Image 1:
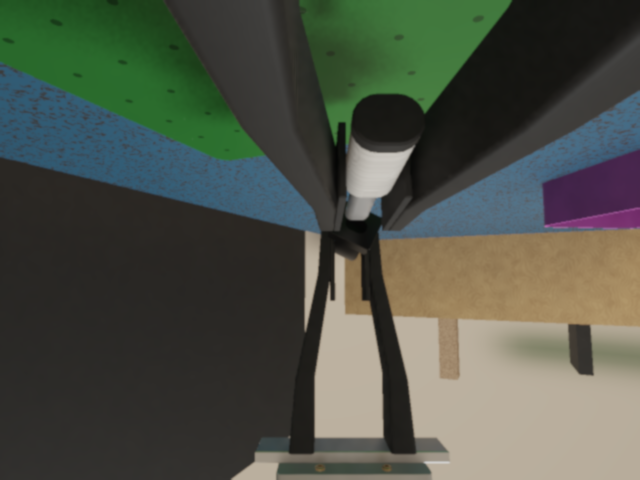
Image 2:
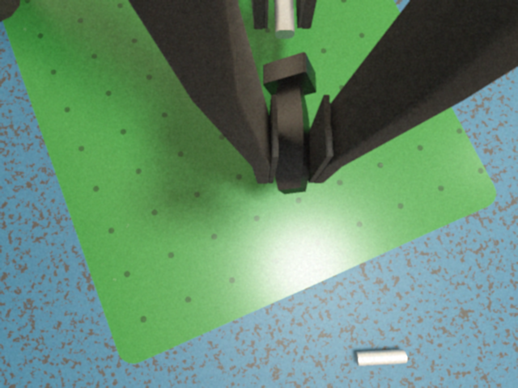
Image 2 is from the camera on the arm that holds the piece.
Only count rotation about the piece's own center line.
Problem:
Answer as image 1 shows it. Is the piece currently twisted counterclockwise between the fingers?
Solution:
No
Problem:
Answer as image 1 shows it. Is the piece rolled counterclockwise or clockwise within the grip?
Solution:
Clockwise
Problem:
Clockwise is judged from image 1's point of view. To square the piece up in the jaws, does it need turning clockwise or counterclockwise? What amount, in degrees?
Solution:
Counterclockwise, 26°
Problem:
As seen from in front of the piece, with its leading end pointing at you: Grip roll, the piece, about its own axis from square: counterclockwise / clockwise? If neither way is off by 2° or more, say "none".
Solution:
Clockwise
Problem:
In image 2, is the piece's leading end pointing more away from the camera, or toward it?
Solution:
Away
